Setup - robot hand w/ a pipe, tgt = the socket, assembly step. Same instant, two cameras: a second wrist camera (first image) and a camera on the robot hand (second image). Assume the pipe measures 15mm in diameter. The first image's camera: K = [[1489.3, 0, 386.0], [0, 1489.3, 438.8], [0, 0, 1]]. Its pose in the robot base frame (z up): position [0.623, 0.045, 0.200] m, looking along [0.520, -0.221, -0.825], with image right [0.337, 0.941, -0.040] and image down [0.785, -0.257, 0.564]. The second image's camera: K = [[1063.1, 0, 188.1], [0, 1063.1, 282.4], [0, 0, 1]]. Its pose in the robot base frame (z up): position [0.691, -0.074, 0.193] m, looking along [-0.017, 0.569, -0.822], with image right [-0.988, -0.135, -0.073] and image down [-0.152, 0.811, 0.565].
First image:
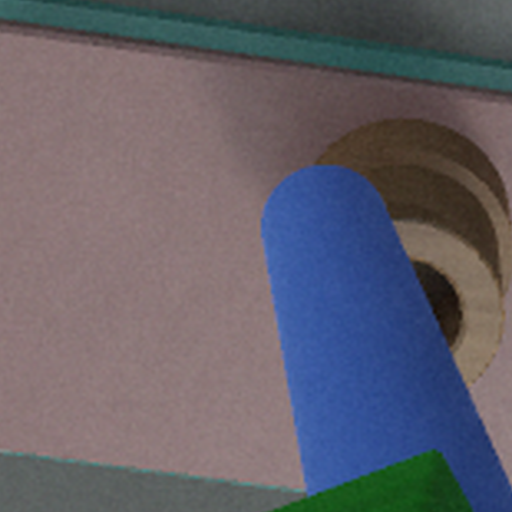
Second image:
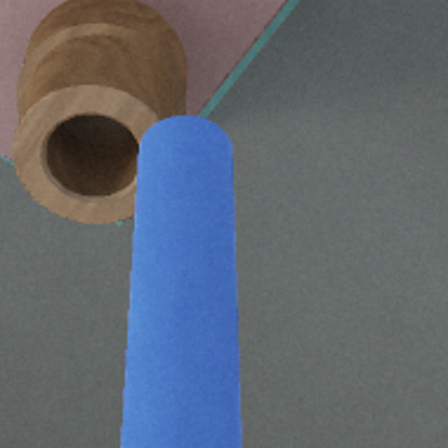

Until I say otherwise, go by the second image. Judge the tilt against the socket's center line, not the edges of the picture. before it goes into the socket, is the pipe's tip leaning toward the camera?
yes
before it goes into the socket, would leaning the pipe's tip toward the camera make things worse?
yes
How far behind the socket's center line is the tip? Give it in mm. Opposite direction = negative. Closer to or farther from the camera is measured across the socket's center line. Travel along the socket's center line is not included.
-3.6
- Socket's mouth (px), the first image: (398, 318)
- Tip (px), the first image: (324, 227)
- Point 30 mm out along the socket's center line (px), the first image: (392, 440)
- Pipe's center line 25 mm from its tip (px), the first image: (346, 298)
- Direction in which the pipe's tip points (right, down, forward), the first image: [-0.13, -0.42, 0.90]
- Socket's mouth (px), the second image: (93, 158)
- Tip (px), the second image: (185, 152)
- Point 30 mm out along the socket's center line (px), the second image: (76, 268)
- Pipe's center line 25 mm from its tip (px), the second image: (184, 265)
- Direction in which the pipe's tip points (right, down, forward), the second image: [0.01, -0.73, 0.68]
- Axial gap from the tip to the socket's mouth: 1.5 mm
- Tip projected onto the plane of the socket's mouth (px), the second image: (185, 148)
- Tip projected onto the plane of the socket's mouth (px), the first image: (325, 222)
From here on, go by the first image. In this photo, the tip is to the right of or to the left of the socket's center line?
Left
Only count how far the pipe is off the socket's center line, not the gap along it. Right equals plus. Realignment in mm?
10.0 mm
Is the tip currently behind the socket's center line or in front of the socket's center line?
In front
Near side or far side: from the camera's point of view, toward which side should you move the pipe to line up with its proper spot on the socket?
Far side
